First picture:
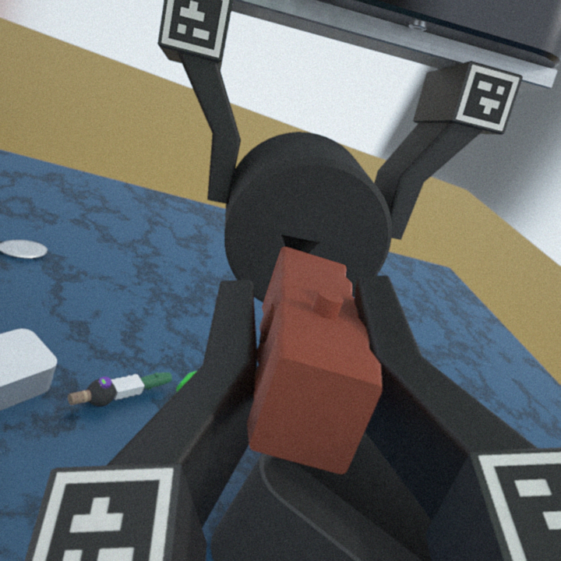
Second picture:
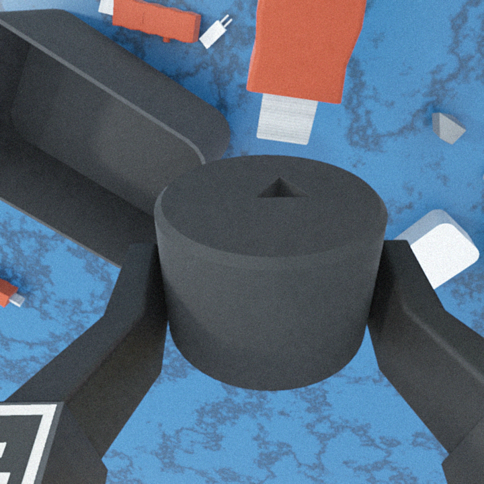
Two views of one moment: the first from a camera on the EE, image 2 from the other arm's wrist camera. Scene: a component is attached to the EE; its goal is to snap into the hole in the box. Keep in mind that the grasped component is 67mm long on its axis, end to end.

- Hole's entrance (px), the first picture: (297, 249)
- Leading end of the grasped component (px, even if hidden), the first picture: (302, 273)
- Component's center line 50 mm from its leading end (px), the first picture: (309, 362)
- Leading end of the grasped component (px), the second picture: (281, 134)
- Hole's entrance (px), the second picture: (282, 189)
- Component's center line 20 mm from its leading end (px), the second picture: (302, 32)
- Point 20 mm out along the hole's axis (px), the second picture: (286, 96)
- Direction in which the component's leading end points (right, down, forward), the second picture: [-0.12, 0.75, 0.65]
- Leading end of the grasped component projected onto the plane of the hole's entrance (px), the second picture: (279, 186)
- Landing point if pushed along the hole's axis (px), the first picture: (297, 254)
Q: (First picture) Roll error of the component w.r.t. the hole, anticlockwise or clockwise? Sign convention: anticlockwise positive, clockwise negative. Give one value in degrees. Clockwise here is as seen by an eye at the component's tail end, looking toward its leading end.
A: -3.8
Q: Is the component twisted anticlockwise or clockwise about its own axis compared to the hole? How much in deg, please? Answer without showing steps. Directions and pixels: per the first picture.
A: Clockwise, 3.8°
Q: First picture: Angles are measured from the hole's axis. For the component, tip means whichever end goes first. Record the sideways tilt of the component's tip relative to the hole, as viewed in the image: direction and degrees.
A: Right, 3.0°
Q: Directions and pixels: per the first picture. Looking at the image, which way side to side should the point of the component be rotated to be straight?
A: Left
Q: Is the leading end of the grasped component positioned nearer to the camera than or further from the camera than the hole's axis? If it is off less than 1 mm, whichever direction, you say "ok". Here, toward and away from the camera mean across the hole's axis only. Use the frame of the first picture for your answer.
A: Further
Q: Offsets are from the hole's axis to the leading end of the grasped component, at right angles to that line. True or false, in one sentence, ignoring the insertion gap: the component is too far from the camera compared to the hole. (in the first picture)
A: True, it is too far from the camera.
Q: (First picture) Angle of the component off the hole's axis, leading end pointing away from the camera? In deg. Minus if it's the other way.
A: 10.3
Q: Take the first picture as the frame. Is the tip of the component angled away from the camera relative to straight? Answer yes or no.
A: yes
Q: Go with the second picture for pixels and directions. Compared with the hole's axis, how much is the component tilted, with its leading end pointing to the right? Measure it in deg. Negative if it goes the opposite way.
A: -8.2
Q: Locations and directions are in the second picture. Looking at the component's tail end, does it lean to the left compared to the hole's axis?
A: No
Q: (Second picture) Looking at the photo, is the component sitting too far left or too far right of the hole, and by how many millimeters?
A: Too far left, 1 mm
